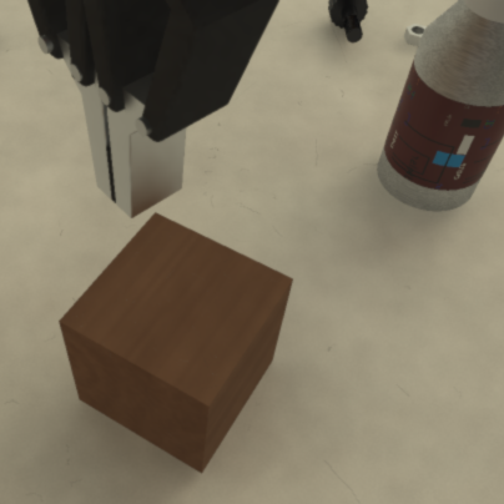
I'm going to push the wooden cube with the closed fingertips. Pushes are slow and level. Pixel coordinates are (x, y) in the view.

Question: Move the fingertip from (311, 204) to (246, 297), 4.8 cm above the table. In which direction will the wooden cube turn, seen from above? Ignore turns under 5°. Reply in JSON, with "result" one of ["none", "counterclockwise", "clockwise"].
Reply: {"result": "clockwise"}
